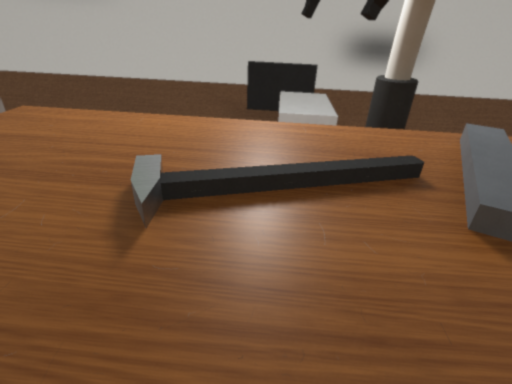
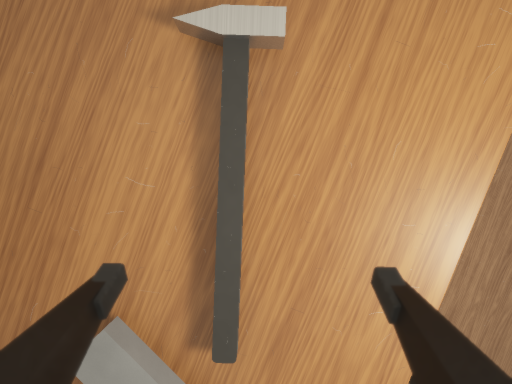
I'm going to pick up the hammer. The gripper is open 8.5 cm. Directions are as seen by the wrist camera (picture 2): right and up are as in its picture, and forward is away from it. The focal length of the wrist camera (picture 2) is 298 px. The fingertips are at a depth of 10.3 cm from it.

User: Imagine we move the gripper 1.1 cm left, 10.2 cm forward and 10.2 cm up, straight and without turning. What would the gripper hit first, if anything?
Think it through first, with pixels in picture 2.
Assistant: Path of the gripper's tip: [248, 273] to [236, 85]
Height above the table: 12.8 cm to 2.2 cm
Nothing is in the way.
Answer: Nothing
